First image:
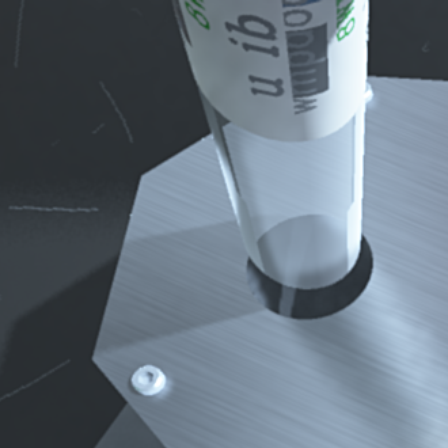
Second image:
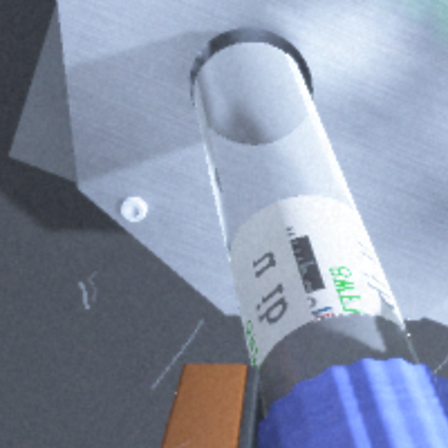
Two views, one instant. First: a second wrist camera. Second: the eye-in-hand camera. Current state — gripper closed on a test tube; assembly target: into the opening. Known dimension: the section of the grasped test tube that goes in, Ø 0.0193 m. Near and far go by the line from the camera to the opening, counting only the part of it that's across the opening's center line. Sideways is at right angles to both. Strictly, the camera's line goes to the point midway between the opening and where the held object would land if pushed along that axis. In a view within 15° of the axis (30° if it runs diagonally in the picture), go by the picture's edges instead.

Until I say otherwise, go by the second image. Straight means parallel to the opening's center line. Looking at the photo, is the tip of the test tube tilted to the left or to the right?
To the left.

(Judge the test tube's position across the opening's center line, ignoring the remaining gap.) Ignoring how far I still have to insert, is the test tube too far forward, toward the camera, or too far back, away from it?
It's too far forward.

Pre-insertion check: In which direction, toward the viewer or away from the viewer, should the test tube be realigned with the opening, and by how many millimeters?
Away from the viewer, 1.7 mm

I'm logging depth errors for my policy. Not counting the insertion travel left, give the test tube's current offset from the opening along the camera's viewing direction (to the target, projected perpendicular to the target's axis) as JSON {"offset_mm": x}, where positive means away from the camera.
{"offset_mm": -1.7}

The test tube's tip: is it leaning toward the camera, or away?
toward

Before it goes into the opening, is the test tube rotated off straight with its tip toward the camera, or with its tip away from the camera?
It's rotated with its tip toward the camera.
